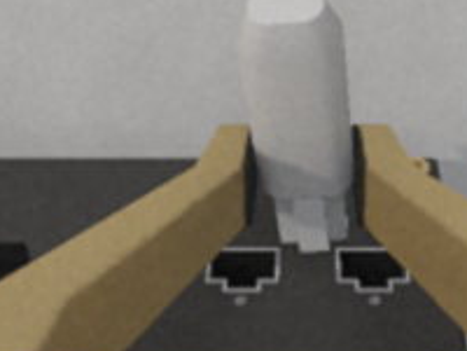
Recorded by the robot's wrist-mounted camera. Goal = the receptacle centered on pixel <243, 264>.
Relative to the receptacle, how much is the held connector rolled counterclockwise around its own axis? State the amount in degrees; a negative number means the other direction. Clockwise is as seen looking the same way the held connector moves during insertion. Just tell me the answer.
0

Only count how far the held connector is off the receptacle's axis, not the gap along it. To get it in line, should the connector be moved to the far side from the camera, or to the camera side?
To the far side from the camera, 1.0 mm.

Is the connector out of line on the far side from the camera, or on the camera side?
On the camera side, 1.0 mm.

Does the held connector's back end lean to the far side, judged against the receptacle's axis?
No
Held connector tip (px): x=314, y=226
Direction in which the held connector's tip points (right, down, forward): [0.09, 0.71, 0.70]
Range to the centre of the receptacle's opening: 17.9 cm
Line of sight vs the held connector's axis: 37°
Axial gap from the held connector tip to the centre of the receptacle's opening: 10.6 mm
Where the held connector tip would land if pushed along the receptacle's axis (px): x=314, y=266
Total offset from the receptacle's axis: 13.2 mm
